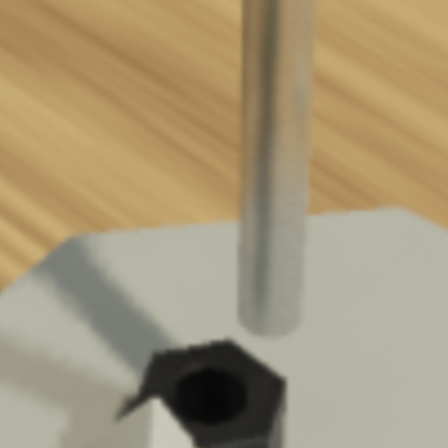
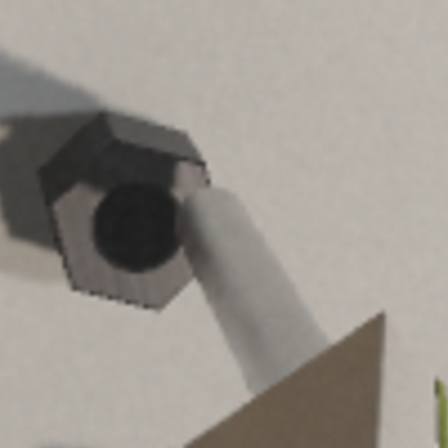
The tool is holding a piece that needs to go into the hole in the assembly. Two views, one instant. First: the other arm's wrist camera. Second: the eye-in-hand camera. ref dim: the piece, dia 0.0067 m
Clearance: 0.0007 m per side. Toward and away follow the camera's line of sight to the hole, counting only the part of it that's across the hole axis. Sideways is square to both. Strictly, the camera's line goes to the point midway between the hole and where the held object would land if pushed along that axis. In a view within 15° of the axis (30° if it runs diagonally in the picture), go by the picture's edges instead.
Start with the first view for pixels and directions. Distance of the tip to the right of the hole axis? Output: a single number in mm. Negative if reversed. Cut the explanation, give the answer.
6.1
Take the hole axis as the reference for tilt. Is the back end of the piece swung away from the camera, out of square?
Yes
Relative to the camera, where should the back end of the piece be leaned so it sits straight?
Toward the camera
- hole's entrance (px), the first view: (209, 393)
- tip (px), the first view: (269, 315)
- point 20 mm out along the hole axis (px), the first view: (211, 259)
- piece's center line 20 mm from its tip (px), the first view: (274, 161)
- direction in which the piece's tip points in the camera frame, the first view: [0.02, 0.73, 0.68]
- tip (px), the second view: (211, 222)
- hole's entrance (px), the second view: (138, 227)
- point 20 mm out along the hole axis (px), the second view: (167, 289)
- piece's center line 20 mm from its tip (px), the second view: (241, 277)
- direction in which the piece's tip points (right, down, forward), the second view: [-0.19, -0.21, 0.96]
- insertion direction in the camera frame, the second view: [-0.22, -0.25, 0.94]
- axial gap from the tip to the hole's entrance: 11.4 mm
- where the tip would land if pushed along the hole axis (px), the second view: (192, 190)
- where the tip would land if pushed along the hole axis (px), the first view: (266, 389)
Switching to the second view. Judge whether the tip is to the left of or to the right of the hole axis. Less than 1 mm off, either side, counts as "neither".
right
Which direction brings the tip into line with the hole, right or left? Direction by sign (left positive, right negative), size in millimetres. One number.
6.1
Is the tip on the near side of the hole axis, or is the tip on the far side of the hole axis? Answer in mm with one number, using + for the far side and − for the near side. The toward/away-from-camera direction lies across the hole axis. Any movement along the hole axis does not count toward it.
-0.7
